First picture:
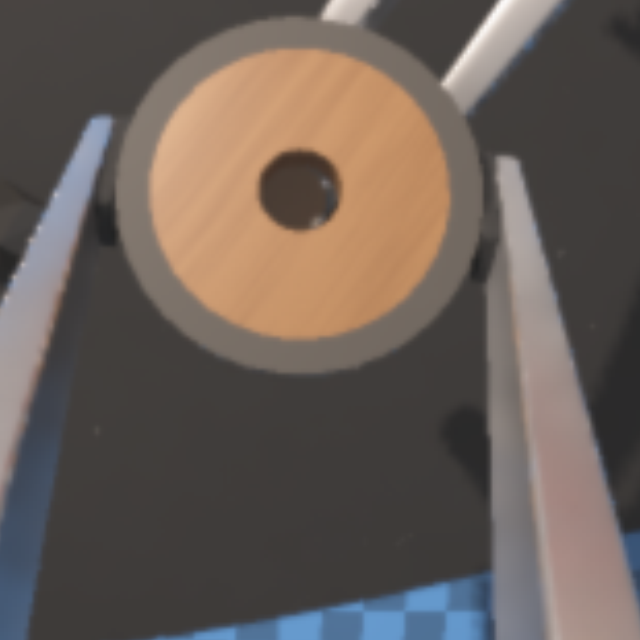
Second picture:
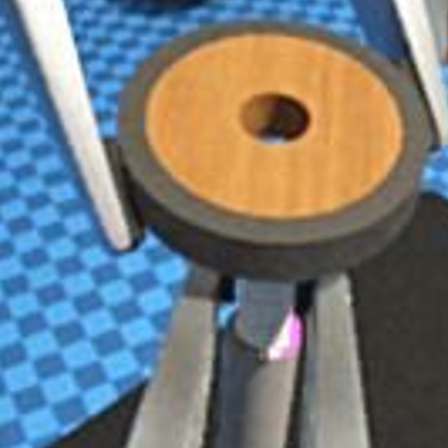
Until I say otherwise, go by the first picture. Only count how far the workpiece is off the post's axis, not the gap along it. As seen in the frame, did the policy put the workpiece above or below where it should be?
Below

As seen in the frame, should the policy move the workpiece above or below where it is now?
Above

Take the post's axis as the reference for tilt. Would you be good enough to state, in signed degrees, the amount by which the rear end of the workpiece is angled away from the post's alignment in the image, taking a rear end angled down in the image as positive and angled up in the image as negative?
-7°

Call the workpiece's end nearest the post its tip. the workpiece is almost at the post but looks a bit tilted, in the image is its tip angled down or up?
its tip is angled down.

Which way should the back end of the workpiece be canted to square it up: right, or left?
It should be canted left.

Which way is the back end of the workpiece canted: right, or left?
It's canted right.

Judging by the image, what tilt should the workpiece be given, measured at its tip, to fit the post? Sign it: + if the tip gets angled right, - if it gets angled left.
5°

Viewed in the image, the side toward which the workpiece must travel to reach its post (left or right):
Left

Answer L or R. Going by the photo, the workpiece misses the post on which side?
R

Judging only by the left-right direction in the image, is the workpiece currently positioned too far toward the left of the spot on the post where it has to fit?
No
